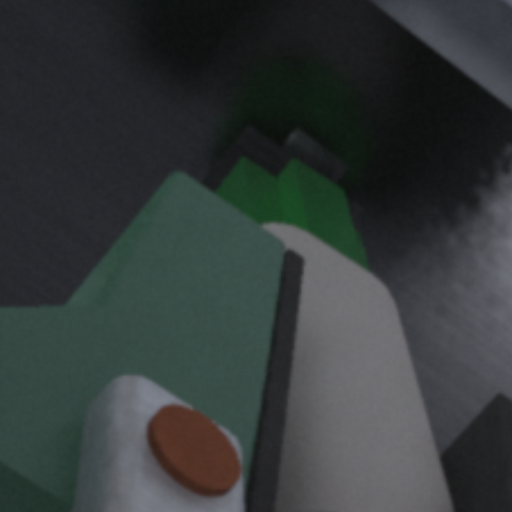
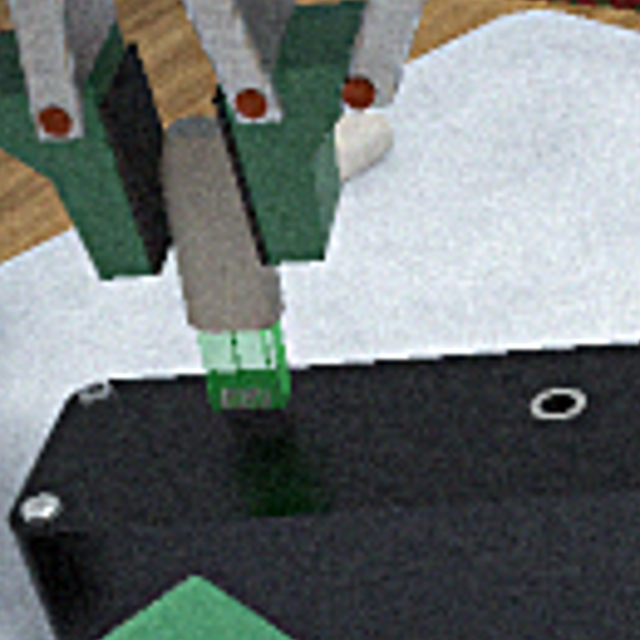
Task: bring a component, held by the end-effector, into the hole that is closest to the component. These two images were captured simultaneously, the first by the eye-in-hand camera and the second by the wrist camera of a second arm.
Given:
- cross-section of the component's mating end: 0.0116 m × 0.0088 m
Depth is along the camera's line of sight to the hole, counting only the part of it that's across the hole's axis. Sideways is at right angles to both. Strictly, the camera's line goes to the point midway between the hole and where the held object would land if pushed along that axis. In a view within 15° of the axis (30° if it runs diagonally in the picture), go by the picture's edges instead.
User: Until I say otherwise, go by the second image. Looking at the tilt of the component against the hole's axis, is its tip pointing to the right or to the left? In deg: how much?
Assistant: Left, 5°
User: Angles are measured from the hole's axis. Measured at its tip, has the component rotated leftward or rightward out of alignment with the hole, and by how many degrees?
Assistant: Leftward, 5°
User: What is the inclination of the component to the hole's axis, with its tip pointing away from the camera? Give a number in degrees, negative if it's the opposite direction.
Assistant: -2
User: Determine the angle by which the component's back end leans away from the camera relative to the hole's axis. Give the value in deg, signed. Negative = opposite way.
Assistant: 2
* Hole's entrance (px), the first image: (280, 198)
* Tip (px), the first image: (277, 225)
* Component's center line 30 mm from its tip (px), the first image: (307, 427)
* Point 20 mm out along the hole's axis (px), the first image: (271, 313)
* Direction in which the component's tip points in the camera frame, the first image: [-0.14, -0.26, 0.96]
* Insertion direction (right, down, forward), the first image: [-0.04, -0.27, 0.96]
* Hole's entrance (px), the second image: (259, 425)
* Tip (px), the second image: (251, 400)
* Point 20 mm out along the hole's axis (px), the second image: (229, 320)
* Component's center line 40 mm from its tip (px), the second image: (210, 168)
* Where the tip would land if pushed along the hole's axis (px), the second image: (259, 426)
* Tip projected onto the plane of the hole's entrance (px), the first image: (279, 199)
